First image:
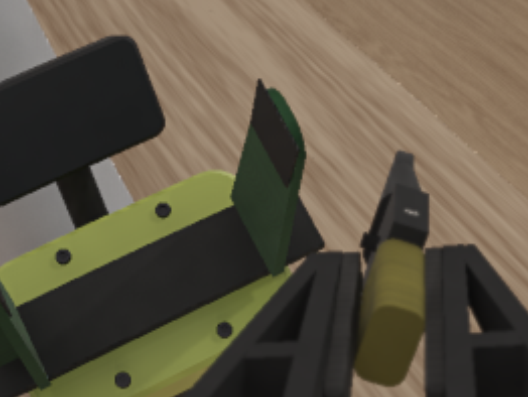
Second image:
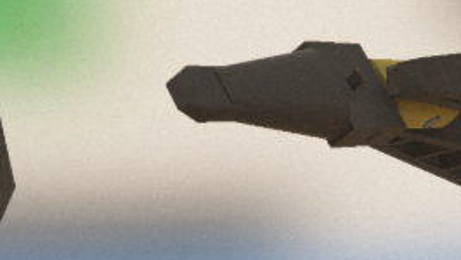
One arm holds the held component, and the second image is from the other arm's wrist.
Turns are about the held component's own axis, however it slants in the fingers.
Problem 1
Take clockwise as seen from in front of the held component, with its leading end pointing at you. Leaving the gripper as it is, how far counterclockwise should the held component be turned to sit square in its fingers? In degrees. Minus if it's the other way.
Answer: -22

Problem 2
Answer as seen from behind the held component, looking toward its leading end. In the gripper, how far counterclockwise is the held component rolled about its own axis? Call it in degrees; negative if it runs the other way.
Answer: -22

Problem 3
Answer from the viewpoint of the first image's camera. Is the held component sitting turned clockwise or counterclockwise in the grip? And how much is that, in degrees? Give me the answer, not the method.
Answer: Clockwise, 22°
